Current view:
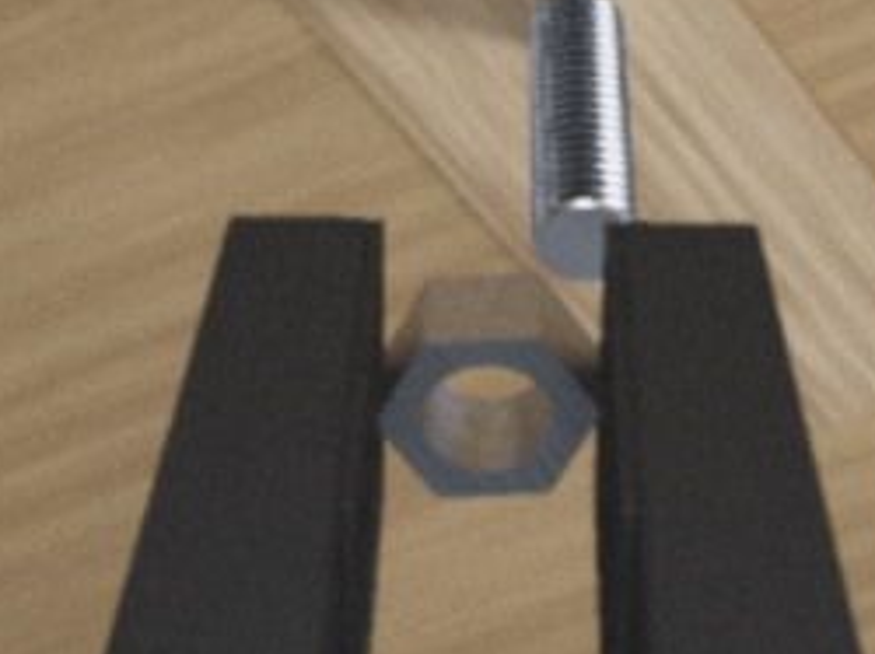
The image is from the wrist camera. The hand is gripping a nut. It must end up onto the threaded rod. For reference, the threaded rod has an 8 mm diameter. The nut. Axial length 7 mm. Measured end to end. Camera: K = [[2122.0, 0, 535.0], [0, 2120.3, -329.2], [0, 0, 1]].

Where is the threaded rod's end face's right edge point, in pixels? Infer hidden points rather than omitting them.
[637, 243]
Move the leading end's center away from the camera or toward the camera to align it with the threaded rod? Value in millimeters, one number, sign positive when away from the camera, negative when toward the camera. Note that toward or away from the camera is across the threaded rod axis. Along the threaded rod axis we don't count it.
1.9
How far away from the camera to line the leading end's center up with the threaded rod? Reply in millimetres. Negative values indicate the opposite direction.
1.9
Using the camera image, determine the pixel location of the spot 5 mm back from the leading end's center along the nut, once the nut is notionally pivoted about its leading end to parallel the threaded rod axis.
[488, 405]
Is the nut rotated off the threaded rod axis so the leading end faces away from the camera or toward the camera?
Away
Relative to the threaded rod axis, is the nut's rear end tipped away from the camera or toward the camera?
Toward
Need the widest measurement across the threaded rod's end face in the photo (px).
105 px
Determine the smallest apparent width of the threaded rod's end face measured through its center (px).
80 px
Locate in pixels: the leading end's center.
[489, 348]
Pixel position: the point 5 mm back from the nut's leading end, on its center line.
[488, 400]
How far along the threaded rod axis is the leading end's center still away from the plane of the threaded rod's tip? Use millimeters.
12.1 mm
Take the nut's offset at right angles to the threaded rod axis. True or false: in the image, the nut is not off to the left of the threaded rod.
False
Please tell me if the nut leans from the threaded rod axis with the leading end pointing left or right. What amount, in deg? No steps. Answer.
0 degrees
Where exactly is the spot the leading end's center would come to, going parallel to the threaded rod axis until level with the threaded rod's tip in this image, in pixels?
[492, 225]
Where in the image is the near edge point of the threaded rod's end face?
[585, 203]
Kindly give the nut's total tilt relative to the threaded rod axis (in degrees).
5 degrees
